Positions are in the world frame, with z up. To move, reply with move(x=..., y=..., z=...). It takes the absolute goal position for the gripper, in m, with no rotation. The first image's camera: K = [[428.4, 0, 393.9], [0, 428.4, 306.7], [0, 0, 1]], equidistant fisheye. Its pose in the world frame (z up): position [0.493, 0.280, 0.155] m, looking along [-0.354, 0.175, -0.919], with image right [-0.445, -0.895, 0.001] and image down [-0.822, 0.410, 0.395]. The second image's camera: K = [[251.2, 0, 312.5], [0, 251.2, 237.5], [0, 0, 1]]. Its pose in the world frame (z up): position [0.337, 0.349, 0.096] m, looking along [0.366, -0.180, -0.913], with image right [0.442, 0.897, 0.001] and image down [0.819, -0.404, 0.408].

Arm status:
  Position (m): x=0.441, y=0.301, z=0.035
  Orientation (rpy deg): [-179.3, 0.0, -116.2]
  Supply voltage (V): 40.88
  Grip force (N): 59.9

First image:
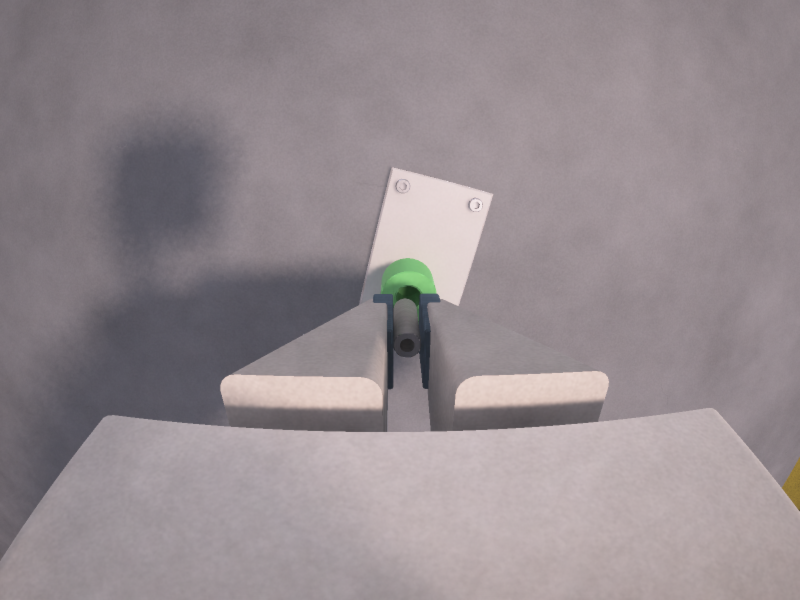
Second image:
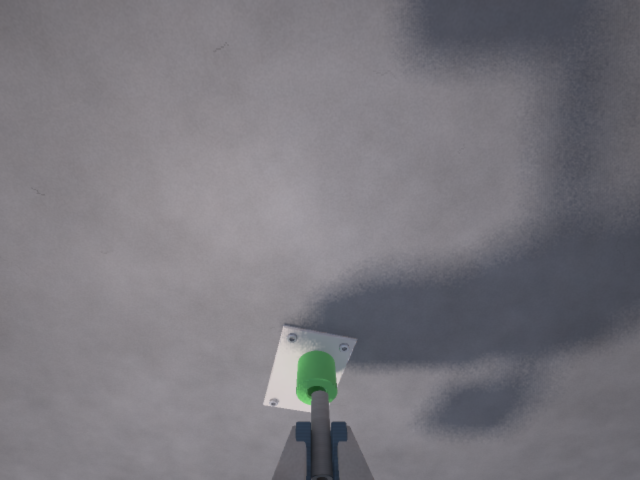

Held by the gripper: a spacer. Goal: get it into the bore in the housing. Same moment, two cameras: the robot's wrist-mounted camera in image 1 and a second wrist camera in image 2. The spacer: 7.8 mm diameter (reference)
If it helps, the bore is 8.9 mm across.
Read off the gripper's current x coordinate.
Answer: 0.441 m

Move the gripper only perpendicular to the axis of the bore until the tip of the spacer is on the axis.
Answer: move(x=0.443, y=0.299, z=0.035)
